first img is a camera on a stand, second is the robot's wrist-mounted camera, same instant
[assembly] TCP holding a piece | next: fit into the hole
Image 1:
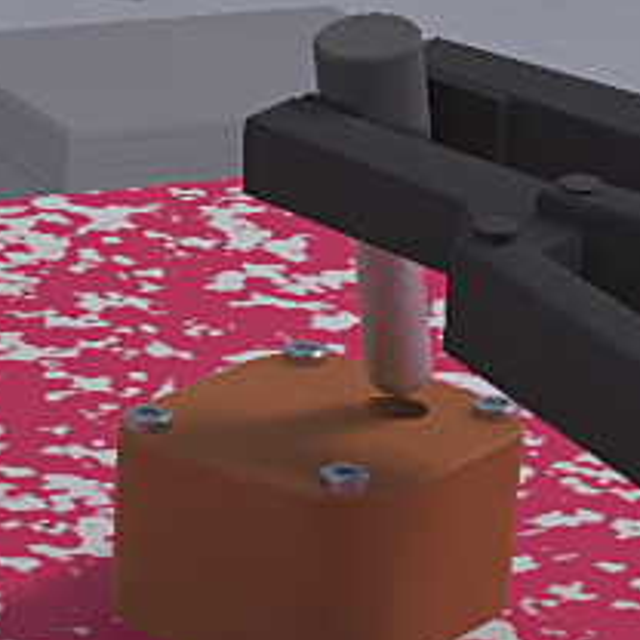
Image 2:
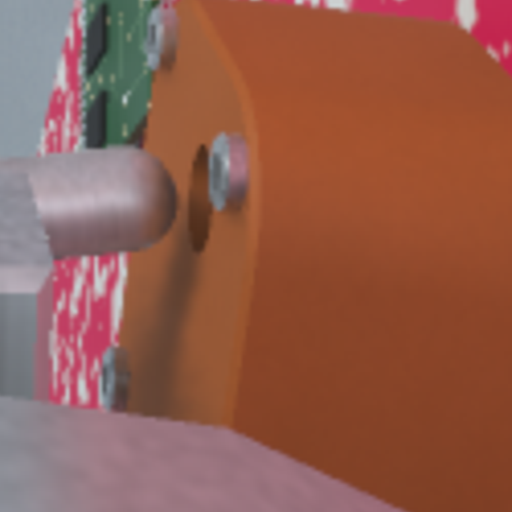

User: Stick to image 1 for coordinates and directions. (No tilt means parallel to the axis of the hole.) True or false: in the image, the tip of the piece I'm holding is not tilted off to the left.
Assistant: True
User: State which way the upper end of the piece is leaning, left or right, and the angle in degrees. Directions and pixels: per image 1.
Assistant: Left, 8 degrees
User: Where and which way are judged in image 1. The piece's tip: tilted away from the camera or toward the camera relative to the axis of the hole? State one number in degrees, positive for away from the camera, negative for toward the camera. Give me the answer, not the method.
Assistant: 11
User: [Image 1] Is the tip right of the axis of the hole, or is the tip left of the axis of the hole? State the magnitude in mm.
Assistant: Right, 0.6 mm
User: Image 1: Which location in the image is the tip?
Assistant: x=401, y=391
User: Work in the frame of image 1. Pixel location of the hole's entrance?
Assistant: x=394, y=408
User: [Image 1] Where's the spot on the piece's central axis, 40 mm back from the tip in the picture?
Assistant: x=371, y=86
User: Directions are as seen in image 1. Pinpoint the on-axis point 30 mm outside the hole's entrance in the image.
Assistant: x=412, y=163
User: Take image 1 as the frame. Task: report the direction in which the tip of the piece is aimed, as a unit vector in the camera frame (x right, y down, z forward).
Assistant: [0.10, 0.83, 0.55]
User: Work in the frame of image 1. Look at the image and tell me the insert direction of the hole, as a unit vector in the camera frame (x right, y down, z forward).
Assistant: [-0.06, 0.92, 0.39]
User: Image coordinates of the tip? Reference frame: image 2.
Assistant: x=176, y=193
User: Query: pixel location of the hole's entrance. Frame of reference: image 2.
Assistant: x=200, y=199
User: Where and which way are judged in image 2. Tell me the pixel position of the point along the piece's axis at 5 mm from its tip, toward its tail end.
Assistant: x=111, y=200
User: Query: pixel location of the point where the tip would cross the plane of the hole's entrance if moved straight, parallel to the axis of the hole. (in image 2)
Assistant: x=202, y=196
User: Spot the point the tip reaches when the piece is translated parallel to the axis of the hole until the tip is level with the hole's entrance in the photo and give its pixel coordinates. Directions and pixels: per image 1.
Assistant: x=400, y=408
